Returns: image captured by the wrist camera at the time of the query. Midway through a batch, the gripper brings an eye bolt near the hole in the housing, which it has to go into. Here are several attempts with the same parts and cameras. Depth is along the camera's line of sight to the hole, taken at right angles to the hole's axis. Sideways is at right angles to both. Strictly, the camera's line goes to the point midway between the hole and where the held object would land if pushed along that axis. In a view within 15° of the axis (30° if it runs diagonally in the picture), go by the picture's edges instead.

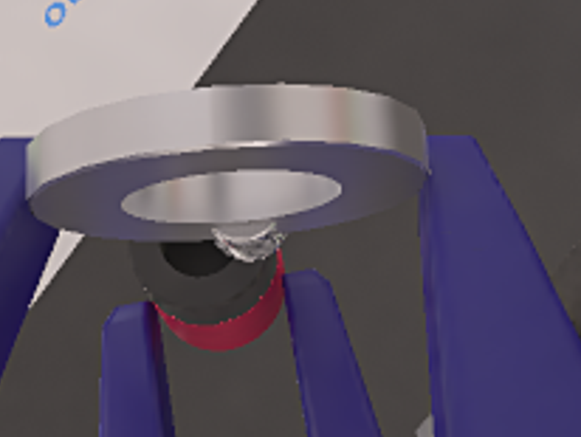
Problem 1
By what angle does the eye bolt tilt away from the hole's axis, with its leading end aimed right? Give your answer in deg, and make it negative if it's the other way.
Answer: 1
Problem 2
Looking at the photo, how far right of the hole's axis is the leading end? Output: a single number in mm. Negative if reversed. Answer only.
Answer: 5
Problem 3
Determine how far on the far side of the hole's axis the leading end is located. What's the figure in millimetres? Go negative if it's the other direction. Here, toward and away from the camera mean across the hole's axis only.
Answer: -3
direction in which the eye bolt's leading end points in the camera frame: [-0.02, 0.40, 0.92]

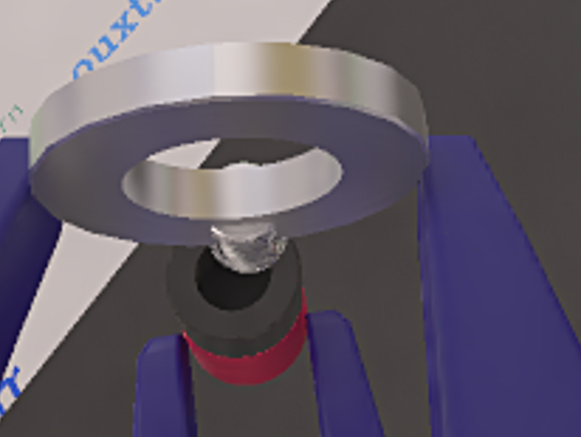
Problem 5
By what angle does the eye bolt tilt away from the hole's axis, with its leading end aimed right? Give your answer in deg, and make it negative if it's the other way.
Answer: 0
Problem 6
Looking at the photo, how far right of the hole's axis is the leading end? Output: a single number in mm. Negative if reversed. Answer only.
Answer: 3
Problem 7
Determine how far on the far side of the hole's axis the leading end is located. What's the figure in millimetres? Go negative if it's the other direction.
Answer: -4
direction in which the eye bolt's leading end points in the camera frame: [-0.02, 0.52, 0.86]

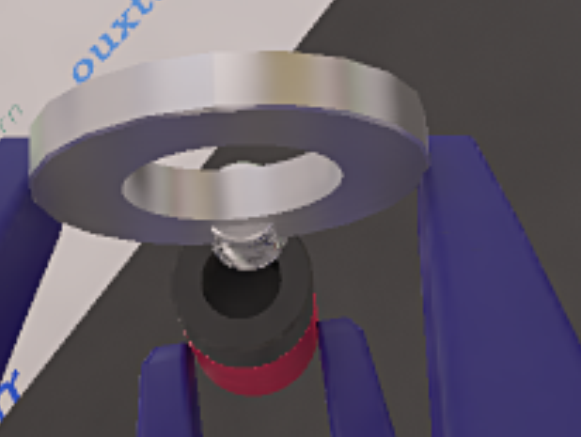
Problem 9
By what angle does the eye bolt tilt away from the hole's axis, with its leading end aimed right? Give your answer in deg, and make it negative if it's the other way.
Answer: 0
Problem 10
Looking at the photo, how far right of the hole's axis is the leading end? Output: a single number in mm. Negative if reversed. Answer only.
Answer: 2
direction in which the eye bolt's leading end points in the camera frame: [-0.02, 0.49, 0.87]

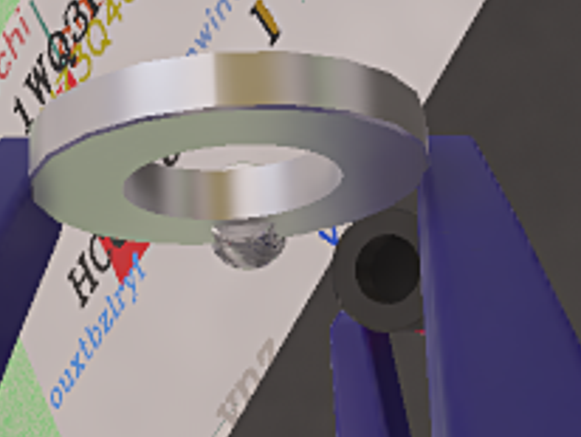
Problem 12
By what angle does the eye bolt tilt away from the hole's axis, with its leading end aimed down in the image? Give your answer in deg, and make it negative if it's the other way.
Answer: 16
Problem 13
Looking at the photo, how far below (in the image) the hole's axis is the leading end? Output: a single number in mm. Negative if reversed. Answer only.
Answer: -1
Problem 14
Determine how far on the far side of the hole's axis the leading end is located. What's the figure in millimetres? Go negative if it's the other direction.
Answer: 1
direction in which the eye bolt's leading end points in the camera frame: [-0.02, 0.49, 0.87]

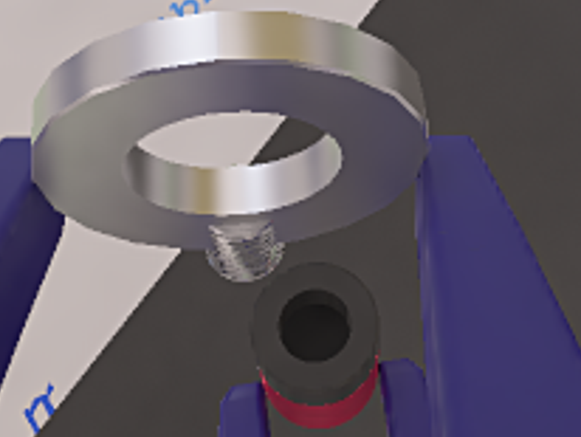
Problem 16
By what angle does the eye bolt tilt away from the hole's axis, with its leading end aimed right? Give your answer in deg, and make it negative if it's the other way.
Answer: -1
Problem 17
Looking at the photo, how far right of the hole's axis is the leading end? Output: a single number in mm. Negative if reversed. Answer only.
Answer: -6
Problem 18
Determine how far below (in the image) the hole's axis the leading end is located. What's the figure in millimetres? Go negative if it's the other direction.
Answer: 0
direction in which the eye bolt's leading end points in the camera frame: [-0.03, 0.60, 0.80]

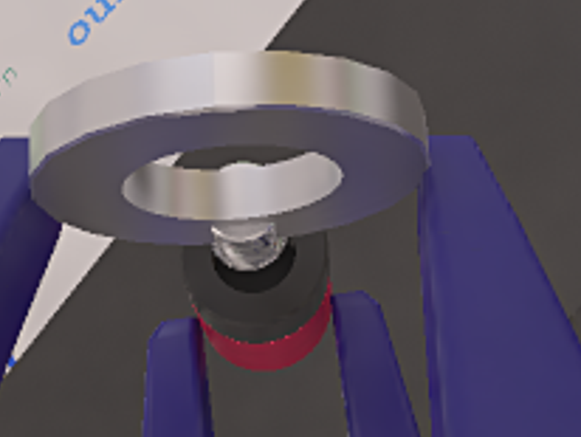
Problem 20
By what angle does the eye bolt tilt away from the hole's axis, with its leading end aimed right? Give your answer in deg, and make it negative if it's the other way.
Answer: 0
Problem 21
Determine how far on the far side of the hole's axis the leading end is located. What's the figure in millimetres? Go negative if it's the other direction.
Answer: 0
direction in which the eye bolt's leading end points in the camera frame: [-0.02, 0.49, 0.87]

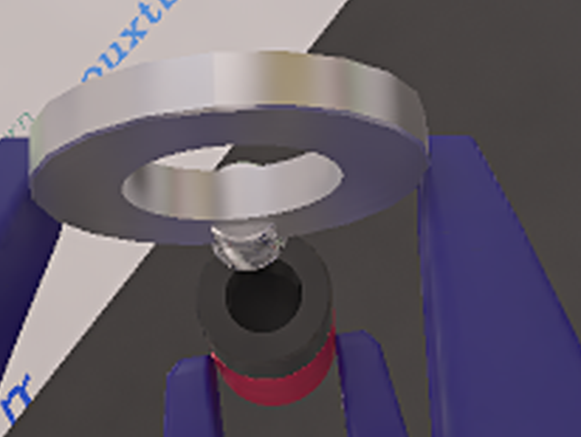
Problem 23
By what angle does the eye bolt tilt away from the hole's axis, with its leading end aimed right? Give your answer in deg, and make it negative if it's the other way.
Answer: 0
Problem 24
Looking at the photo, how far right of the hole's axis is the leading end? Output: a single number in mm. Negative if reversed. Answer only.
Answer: 0
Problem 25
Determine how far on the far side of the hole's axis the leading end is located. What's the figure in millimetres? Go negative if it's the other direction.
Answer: 0
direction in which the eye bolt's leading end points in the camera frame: [-0.02, 0.49, 0.87]

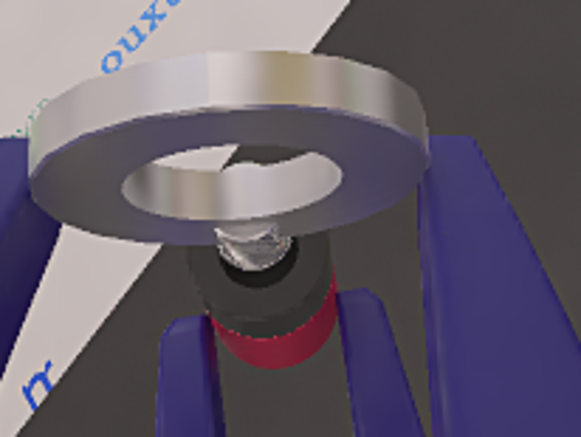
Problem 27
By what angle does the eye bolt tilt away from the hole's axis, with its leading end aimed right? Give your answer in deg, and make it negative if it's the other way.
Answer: 0
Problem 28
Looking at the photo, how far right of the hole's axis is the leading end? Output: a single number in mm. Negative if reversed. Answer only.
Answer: 0
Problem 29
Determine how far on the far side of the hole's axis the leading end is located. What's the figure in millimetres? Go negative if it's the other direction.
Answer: -3
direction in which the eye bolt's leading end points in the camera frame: [0.00, 0.49, 0.87]
